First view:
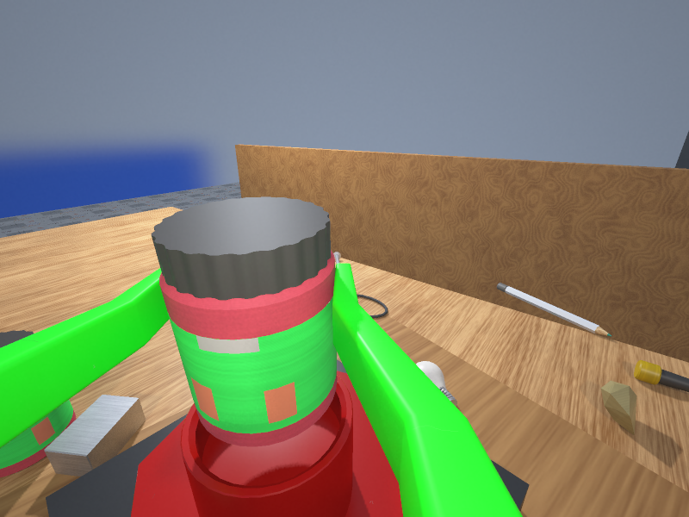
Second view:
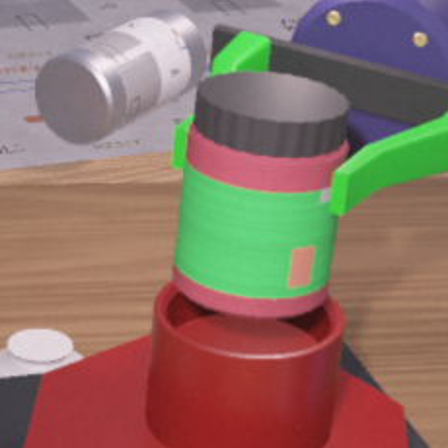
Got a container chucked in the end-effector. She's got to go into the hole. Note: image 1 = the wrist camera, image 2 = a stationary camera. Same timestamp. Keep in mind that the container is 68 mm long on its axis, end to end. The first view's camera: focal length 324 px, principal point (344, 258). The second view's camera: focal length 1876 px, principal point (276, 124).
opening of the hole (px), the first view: (271, 409)
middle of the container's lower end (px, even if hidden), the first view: (269, 385)
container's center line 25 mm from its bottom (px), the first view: (262, 334)
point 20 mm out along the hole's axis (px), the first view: (266, 369)
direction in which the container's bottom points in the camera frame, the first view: [0.00, 0.90, 0.44]
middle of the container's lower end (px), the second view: (249, 287)
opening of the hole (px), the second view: (249, 310)
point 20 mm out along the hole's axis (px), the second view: (254, 257)
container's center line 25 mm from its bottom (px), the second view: (258, 218)
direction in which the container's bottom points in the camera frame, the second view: [-0.12, 0.94, 0.33]
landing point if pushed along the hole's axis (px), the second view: (246, 313)
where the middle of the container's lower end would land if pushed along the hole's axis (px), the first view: (272, 404)

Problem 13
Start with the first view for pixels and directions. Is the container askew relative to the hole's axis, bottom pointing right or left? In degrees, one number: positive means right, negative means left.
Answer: 1

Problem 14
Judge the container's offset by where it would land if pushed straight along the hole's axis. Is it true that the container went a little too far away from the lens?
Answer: Yes

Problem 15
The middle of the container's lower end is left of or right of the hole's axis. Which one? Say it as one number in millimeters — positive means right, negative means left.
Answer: 0.6

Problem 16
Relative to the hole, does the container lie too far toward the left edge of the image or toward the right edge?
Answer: It lies too far toward the right edge.

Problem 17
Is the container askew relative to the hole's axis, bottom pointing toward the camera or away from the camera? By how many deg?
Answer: away, 4°

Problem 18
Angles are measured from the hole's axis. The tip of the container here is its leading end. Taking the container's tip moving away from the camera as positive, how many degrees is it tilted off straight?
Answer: 4°
